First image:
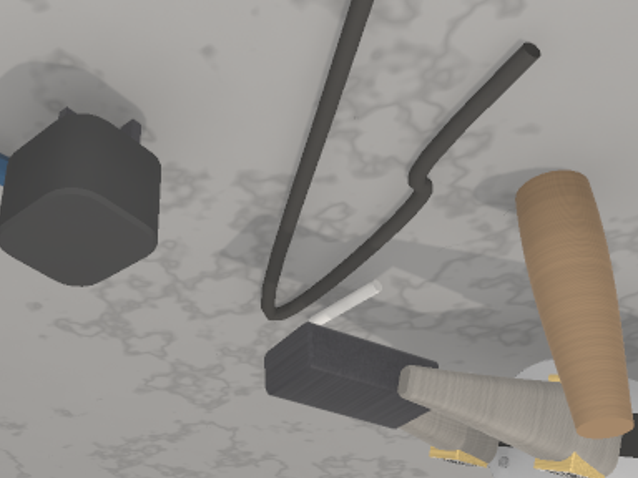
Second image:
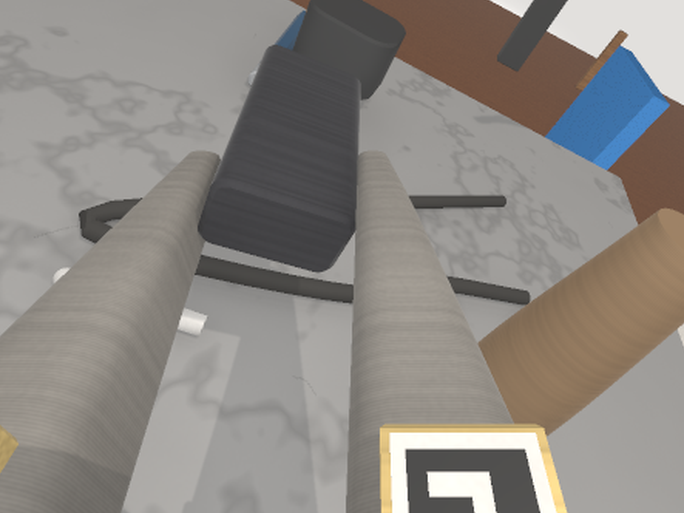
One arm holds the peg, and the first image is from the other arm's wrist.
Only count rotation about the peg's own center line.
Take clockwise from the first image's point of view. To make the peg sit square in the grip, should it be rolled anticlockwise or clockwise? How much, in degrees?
clockwise, 24 deg

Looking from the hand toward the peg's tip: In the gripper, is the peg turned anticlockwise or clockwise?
clockwise

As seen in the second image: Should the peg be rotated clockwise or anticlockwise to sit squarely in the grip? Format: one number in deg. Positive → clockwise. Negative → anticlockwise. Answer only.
-24

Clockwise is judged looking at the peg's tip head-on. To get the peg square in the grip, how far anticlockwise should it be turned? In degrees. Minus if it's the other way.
-24
